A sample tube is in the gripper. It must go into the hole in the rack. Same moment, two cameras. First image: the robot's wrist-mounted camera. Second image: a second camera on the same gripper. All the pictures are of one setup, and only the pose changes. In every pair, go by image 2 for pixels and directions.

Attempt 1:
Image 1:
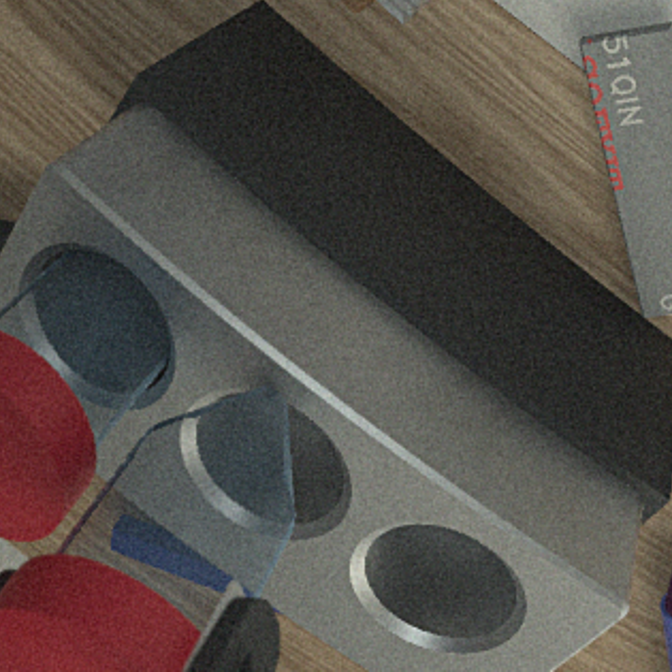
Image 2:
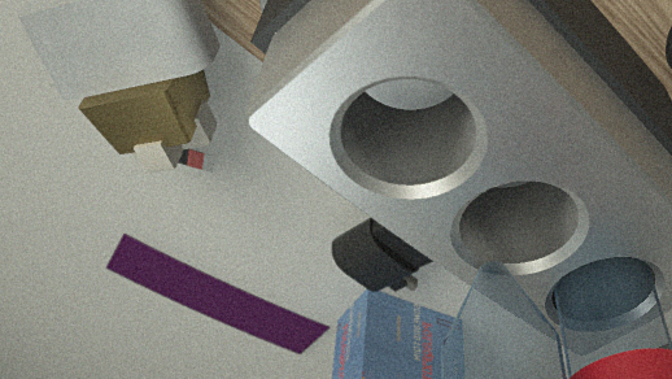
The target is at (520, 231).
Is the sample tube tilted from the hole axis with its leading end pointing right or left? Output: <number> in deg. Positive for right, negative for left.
0
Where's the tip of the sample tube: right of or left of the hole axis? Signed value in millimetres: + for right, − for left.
-7.2
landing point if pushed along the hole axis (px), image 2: (492, 269)

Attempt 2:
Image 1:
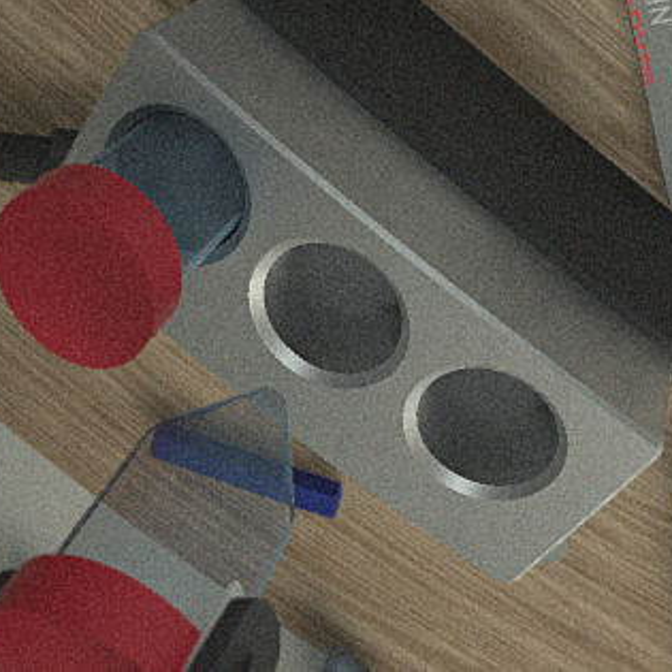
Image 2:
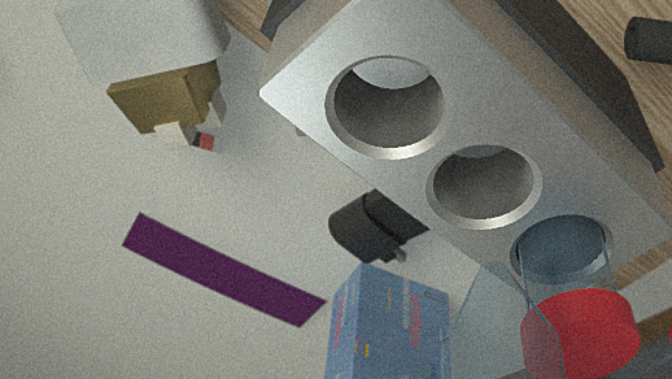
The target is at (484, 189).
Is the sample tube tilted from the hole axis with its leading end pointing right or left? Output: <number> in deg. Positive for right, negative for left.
0
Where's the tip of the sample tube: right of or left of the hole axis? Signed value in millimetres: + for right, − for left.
0.0
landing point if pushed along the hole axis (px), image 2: (484, 189)

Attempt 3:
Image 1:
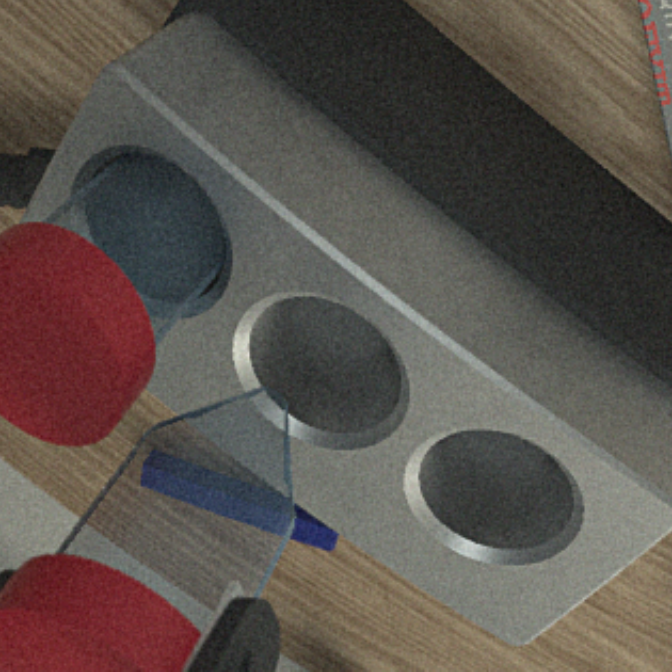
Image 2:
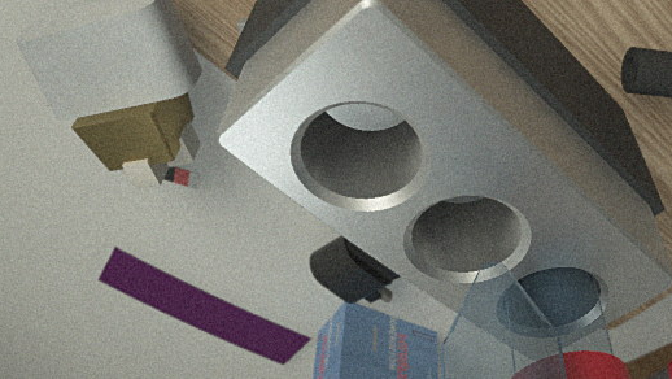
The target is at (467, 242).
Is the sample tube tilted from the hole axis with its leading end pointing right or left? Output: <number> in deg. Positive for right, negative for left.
0
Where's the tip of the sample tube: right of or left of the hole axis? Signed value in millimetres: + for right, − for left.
+5.3
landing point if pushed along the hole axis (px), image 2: (489, 242)

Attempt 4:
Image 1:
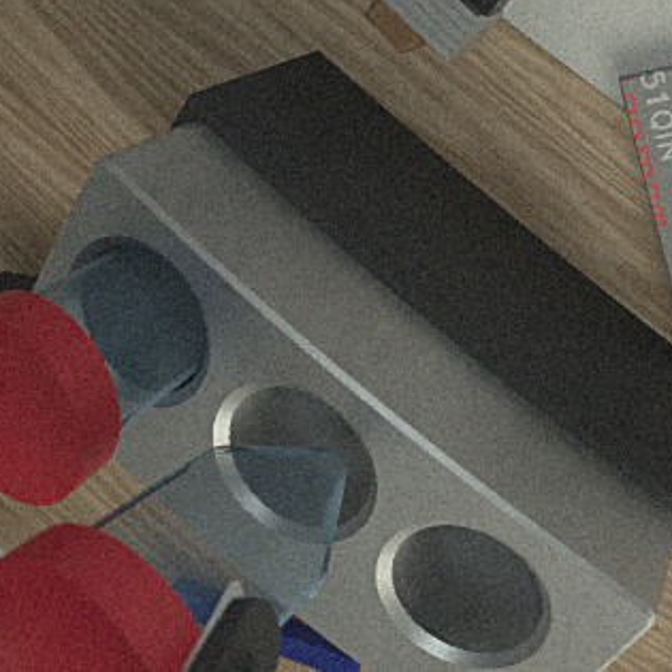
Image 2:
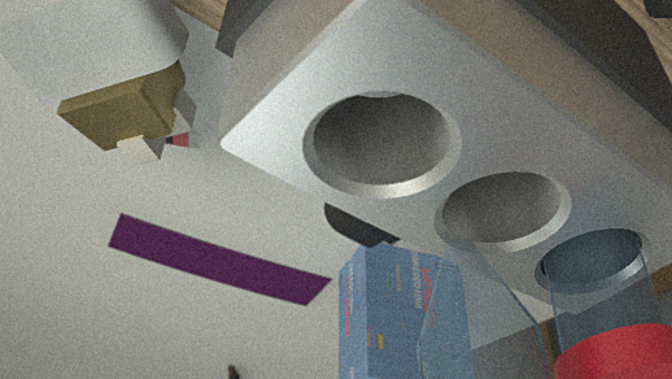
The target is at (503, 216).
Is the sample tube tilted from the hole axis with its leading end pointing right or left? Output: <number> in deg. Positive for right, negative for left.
-3
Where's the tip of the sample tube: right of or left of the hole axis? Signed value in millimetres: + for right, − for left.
-10.5
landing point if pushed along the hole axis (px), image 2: (456, 227)

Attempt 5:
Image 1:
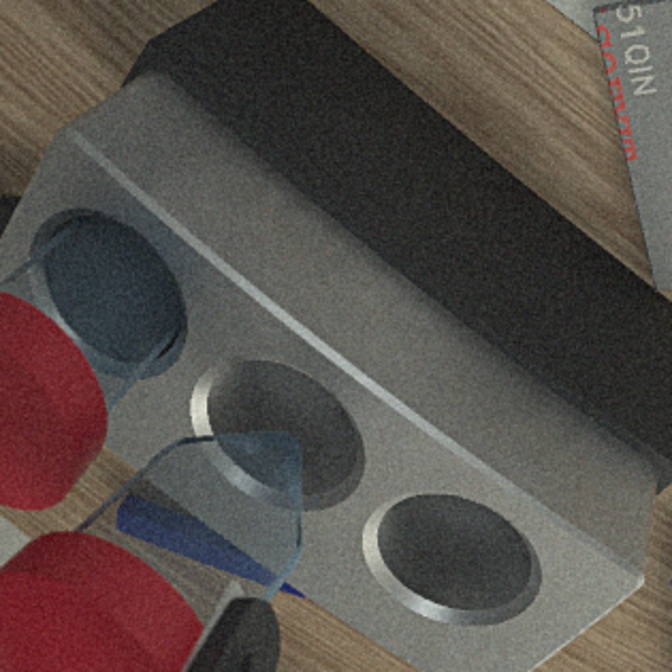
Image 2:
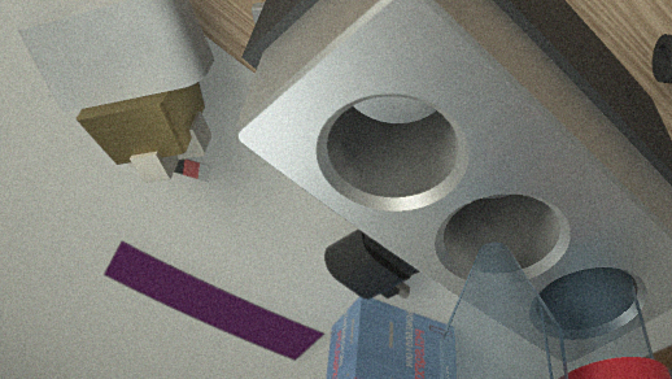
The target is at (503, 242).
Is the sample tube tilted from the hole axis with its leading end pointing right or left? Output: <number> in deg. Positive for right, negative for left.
+1
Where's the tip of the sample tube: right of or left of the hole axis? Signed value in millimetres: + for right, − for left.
-2.3
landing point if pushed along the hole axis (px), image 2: (492, 241)

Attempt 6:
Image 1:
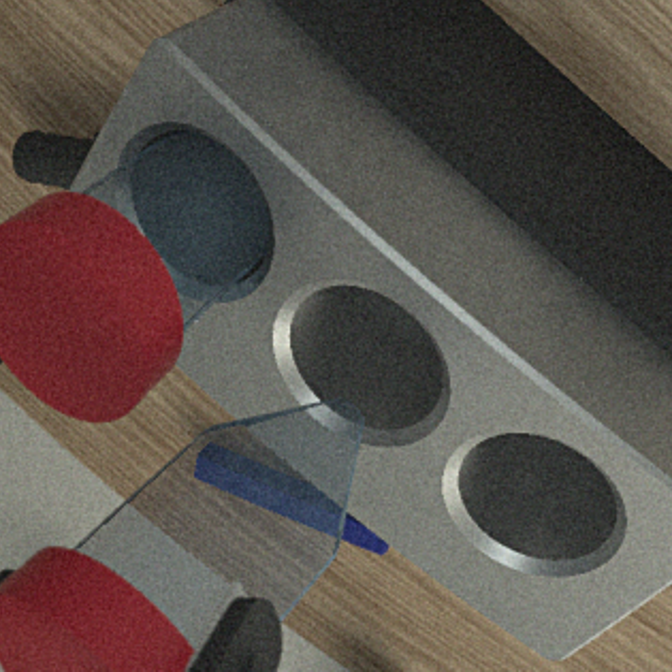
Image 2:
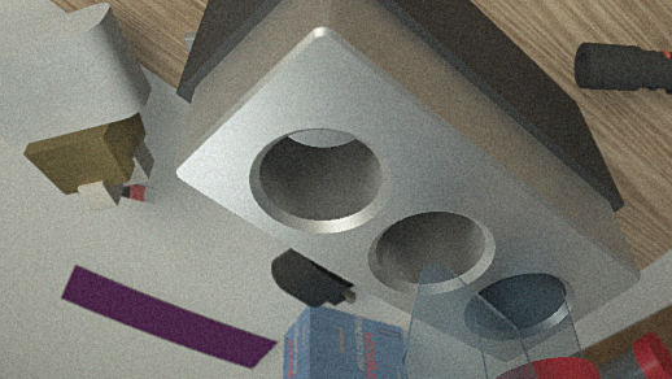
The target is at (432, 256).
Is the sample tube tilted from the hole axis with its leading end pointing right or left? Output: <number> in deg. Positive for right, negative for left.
-8
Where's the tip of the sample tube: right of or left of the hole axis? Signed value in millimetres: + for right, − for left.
-0.1
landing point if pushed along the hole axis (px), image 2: (430, 246)
